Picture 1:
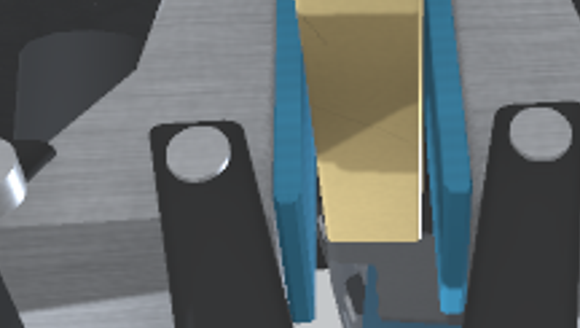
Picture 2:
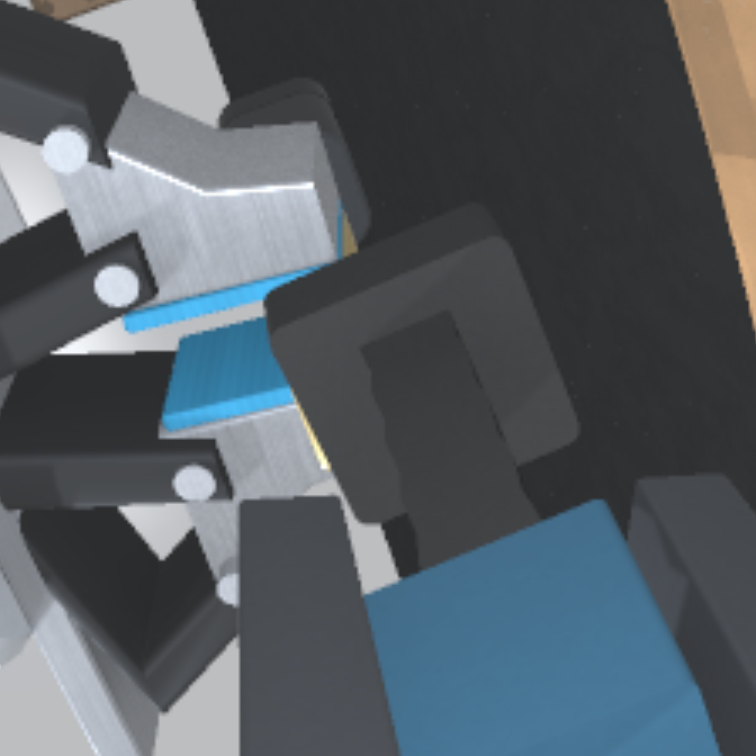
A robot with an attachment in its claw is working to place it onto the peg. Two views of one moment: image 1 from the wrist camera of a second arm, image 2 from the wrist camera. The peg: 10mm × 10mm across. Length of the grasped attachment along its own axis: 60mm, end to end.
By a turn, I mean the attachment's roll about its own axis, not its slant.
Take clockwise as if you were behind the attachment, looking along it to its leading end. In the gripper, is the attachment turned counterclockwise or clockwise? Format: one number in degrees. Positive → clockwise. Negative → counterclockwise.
-24

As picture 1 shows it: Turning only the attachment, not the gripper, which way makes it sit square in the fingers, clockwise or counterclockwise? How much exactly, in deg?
counterclockwise, 24°

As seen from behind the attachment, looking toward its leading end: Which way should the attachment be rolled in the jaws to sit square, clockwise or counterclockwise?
clockwise
